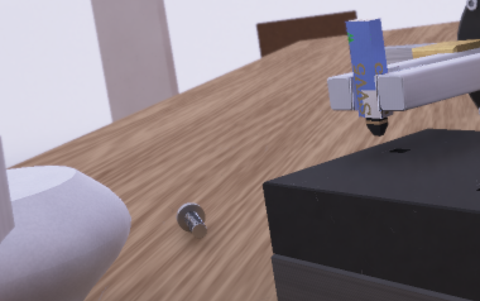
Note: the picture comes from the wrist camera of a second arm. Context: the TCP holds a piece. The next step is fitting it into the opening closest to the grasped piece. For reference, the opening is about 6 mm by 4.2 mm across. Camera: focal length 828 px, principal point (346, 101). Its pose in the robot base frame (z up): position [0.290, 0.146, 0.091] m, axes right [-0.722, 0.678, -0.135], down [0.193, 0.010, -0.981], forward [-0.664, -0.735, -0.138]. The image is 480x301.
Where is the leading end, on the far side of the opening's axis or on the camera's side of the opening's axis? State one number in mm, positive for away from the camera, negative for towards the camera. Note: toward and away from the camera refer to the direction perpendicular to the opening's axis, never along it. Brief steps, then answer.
Leading end at (378, 135), opening at (399, 150)
Gap along the axis ≈ 6.2 mm
Pushed straight in, it lands at (381, 156)
Its miss has a component of 3.7 px towards the camera
Scale that way ≈ 0.72 px/mm
Offset = 3.7 / 0.72 = 5.1 mm
=> -5.1
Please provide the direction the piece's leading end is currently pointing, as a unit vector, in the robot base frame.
[-0.03, -0.03, -1.00]
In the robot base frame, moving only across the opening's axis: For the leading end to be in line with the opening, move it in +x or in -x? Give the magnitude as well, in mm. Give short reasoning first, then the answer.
Move right ≈ 5.3 mm, along [-0.71, 0.70, 0.00]
Move away from the camera ≈ 5.1 mm, along [-0.70, -0.71, 0.00]
x: 5.3 × -0.71 + 5.1 × -0.7 = -7.3 mm
=> 7.3 mm -x
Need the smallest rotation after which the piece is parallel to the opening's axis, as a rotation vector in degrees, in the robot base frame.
[2, -2, 0]
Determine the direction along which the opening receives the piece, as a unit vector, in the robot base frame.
[0.00, 0.00, -1.00]
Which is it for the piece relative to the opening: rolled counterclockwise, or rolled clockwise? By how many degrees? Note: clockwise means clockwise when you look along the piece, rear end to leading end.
Unclear from this view: somewhere between 6° clockwise and 26° counterclockwise. A closer look or another angle would help.
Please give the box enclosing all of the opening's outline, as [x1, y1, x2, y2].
[387, 148, 412, 153]
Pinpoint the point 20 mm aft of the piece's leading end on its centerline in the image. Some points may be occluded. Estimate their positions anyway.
(369, 66)
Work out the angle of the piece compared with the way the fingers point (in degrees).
93
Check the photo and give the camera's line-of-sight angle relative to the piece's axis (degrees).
77
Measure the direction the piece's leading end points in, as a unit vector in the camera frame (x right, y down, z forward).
[0.14, 0.97, 0.18]
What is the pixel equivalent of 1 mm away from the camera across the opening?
0.7
